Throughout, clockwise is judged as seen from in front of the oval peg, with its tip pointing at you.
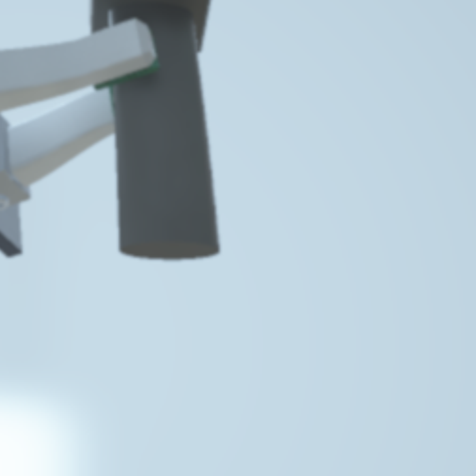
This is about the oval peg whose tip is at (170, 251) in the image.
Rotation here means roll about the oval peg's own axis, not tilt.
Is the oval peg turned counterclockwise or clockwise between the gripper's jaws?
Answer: clockwise
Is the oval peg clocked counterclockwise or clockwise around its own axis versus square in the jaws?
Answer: clockwise
